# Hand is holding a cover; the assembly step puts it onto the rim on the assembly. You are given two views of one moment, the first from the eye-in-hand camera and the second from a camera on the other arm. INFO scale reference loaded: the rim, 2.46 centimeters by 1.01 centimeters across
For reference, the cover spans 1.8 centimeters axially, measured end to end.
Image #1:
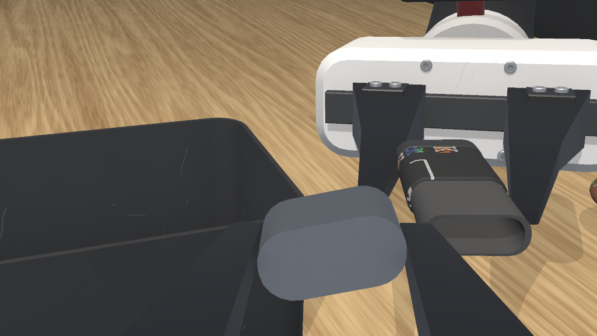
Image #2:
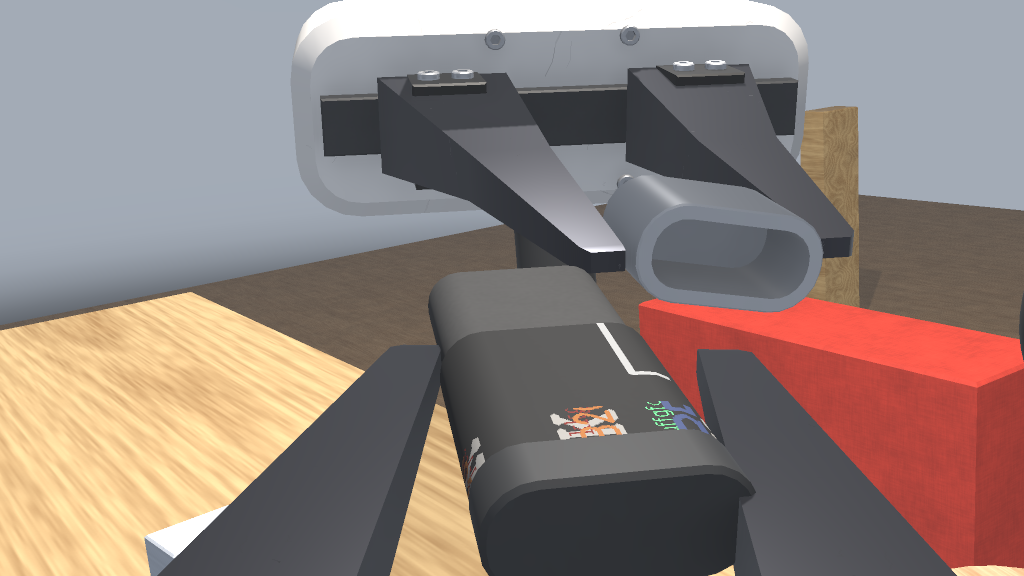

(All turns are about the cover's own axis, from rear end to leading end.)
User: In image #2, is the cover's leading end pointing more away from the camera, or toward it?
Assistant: toward
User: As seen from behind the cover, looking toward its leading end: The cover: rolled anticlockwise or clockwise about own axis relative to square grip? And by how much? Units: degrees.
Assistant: 11° anticlockwise
